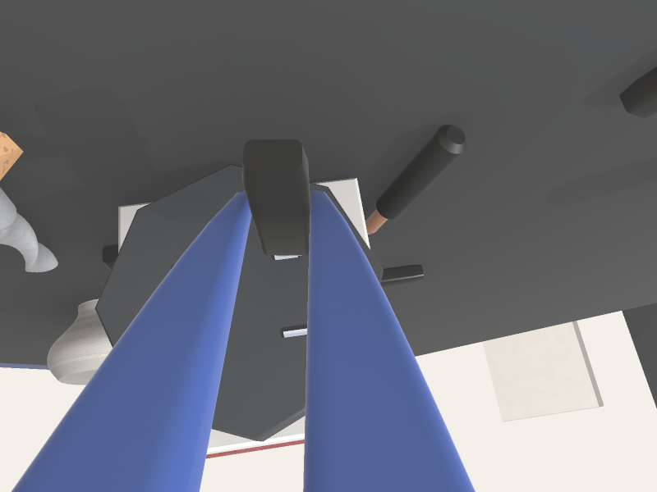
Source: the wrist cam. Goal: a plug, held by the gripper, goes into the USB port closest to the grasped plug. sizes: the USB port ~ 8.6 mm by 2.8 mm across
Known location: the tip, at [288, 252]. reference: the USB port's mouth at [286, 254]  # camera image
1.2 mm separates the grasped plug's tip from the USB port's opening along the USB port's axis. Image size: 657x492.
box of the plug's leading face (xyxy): [274, 248, 303, 256]
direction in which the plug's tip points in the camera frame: [0.00, 0.41, 0.91]
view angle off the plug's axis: 23.8°
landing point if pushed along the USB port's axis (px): [289, 253]

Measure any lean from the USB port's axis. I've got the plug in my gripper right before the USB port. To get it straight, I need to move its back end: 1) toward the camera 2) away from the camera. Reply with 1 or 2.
1

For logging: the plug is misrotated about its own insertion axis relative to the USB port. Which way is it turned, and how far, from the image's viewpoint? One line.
clockwise 7.5 degrees

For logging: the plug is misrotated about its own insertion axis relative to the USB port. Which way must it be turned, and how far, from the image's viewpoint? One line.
counterclockwise 7.5 degrees

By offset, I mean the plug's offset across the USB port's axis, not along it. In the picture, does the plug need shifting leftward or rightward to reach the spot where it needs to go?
It needs shifting leftward.

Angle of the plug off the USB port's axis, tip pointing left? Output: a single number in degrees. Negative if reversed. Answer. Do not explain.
-0.5
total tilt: 3.1°
